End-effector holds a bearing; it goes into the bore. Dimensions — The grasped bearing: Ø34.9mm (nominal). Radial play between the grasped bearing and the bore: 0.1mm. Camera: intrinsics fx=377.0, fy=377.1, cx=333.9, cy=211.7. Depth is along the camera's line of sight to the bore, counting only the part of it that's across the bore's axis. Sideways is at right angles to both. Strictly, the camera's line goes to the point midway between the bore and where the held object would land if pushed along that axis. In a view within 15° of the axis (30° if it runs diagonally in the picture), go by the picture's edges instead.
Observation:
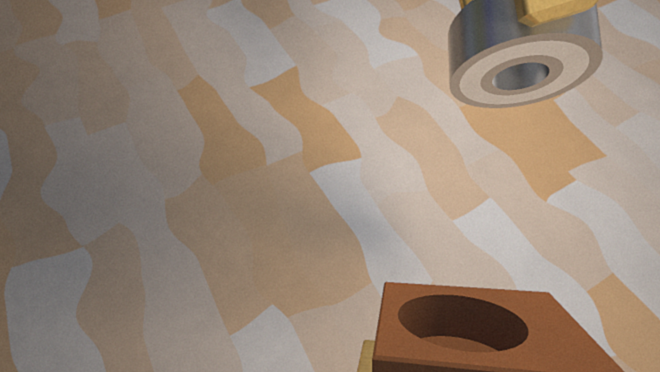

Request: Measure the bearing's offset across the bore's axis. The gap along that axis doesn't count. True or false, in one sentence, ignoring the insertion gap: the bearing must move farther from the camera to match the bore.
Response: False, it must not move farther from the camera.

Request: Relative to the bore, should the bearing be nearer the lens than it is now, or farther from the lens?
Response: Nearer

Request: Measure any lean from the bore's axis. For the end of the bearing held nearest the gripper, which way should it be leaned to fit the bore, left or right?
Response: right

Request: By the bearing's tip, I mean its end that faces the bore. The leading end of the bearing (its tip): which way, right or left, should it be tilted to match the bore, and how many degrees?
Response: Left, 6.6°

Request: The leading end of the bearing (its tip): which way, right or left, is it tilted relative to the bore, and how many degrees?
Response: Right, 6.6°

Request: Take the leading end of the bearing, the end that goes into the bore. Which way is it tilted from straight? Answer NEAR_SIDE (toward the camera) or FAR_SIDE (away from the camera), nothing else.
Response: NEAR_SIDE

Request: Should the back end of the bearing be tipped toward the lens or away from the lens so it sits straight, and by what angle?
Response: Toward the lens, 20.3°

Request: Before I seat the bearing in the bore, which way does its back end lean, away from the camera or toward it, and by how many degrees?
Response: Away from the camera, by 20.3 degrees.

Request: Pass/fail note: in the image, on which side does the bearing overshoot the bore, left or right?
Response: Right

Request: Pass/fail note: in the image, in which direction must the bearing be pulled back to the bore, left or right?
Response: Left

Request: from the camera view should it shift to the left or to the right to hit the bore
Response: to the left
